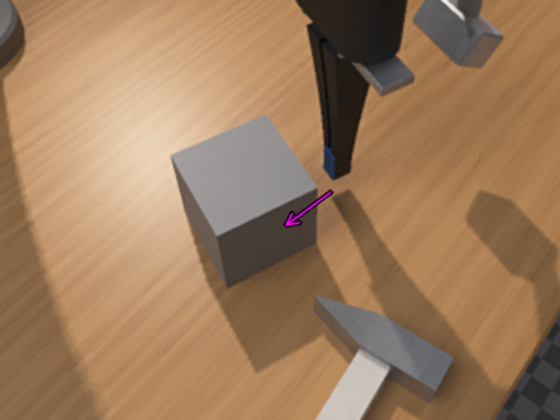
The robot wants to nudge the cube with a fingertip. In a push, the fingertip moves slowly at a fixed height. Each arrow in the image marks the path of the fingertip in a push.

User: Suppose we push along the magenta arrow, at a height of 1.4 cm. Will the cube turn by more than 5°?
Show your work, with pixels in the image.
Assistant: The push goes from [330, 192] to [286, 225].
In the image, it goes mostly left.
The center of mass is at [246, 201]. Projected to the push's height, it's at [248, 215].
The push's line passes below the center of mass.
Pushing left, below the center of mass, turns it clockwise.
Answer: Yes
